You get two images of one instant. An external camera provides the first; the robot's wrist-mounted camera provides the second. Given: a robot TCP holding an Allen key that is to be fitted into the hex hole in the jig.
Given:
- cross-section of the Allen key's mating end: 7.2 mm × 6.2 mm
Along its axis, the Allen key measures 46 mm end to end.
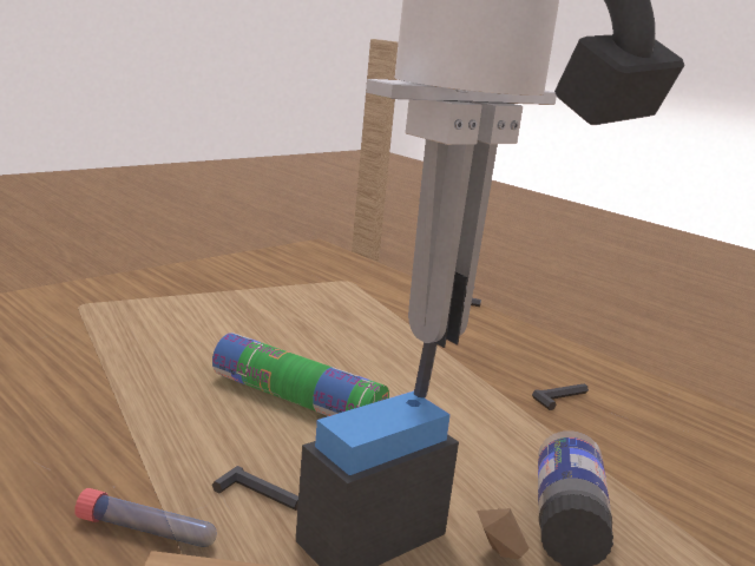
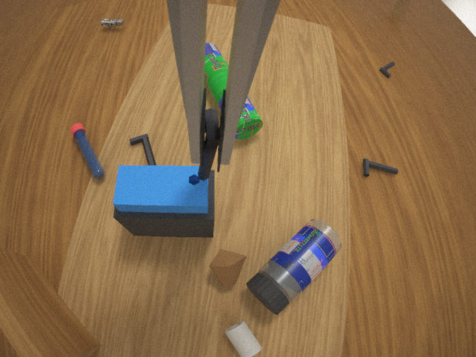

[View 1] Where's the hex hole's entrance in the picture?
(413, 403)

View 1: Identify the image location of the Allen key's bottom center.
(420, 395)

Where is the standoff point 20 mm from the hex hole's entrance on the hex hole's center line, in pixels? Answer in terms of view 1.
(418, 365)

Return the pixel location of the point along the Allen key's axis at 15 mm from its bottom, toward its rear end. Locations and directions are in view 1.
(425, 366)

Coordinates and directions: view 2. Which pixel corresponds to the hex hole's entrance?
(194, 179)

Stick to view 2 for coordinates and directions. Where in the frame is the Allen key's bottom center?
(203, 176)

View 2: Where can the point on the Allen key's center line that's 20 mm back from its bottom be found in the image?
(207, 159)

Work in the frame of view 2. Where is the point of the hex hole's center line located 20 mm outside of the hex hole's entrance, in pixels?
(192, 164)

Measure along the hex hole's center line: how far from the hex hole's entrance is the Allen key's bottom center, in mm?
2.0 mm

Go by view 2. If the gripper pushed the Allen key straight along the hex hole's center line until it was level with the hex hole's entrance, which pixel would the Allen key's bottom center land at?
(203, 177)

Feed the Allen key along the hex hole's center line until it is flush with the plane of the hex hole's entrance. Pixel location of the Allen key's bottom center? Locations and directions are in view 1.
(419, 399)

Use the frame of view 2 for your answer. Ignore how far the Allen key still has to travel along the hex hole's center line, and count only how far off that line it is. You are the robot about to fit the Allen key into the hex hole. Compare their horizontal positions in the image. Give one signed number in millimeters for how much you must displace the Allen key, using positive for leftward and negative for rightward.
+5.6 mm

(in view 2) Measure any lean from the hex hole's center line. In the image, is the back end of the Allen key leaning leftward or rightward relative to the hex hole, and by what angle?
Rightward, 7°

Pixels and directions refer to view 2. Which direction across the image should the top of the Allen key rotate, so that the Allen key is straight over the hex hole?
Left

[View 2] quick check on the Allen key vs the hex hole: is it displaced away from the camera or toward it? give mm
away from the camera, 1.1 mm

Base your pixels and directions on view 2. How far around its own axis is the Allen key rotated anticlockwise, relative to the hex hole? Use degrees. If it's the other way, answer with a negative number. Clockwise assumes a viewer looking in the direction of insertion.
6

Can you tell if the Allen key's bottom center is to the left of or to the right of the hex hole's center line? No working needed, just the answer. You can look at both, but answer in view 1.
Right

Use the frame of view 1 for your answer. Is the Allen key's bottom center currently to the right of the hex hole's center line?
Yes
